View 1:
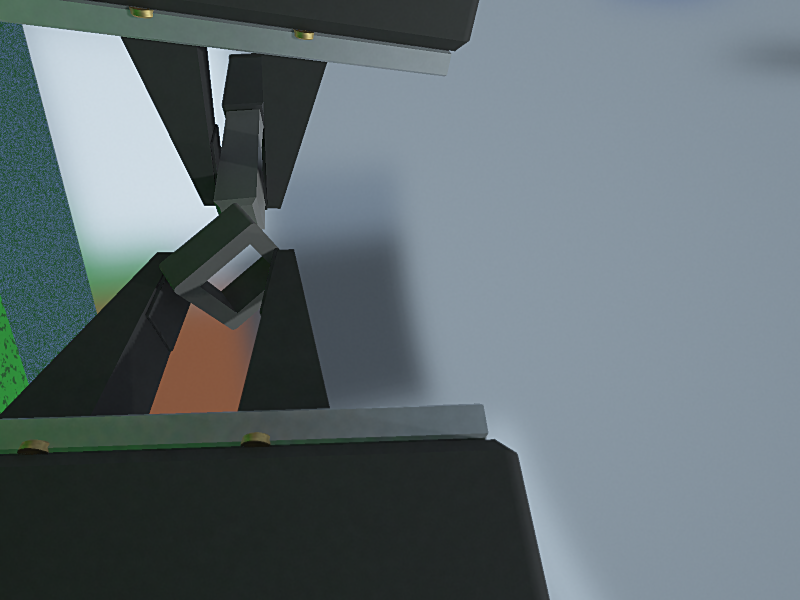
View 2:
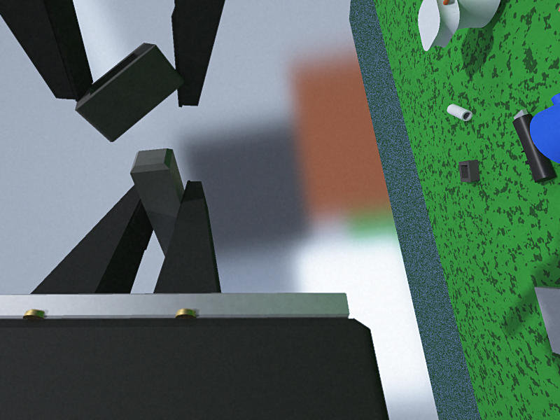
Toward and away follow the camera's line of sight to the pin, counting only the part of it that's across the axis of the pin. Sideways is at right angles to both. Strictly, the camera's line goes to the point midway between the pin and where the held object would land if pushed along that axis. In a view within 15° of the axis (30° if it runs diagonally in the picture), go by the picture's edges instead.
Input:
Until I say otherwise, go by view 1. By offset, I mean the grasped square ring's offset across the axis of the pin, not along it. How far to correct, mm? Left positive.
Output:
-2.6 mm
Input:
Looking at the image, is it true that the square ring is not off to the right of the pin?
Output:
Yes
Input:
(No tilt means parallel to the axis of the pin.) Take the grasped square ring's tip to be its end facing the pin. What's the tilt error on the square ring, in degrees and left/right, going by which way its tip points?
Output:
27° left
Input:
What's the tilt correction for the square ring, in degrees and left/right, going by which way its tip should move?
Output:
27° right
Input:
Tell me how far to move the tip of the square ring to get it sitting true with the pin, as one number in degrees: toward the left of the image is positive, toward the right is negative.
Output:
-27°
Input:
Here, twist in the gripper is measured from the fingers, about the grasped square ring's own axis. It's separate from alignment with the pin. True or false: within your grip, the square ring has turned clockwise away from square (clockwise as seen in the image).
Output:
False
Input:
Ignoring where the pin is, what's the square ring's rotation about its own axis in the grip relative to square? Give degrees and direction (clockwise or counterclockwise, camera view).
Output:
20° counterclockwise
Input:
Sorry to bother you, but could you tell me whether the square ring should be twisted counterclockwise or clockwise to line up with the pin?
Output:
Clockwise
